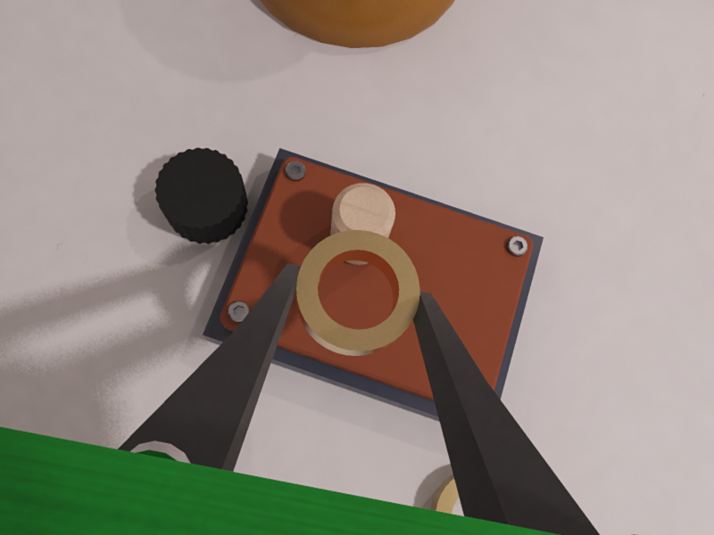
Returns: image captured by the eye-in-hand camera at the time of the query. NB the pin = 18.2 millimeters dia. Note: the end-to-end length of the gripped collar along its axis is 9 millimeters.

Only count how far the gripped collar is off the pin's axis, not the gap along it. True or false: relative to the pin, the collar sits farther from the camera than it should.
False

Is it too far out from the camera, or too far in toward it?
Too far in toward the camera, 29.5 mm.
